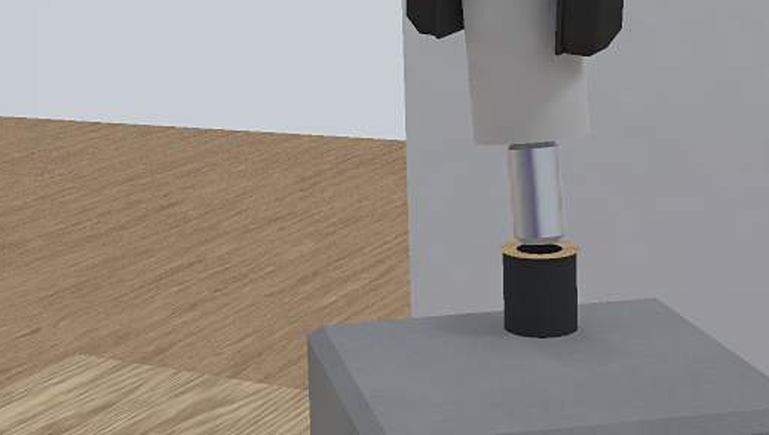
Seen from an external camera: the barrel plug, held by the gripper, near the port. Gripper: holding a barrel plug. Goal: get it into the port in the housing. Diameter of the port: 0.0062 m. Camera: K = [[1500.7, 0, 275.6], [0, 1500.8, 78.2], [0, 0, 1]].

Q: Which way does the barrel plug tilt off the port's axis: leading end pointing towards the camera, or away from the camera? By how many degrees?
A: towards, 6.7°
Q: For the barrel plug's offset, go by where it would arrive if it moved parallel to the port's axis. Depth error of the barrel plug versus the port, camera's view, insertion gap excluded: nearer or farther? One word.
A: nearer
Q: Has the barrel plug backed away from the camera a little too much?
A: No
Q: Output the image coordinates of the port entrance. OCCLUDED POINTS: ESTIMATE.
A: (539, 248)
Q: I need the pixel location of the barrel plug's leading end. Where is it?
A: (540, 242)
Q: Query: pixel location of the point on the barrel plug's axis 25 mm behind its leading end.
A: (520, 7)
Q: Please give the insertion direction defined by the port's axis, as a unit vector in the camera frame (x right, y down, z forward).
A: [0.04, 0.99, 0.14]
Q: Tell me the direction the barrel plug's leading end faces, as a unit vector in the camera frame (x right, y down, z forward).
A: [0.09, 1.00, 0.01]
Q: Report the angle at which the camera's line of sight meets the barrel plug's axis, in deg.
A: 82.5°
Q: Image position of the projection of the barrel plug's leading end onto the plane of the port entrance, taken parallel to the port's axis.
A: (542, 352)
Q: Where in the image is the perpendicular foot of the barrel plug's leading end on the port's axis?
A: (537, 161)
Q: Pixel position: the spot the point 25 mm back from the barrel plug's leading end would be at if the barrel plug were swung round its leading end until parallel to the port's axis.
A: (536, 8)
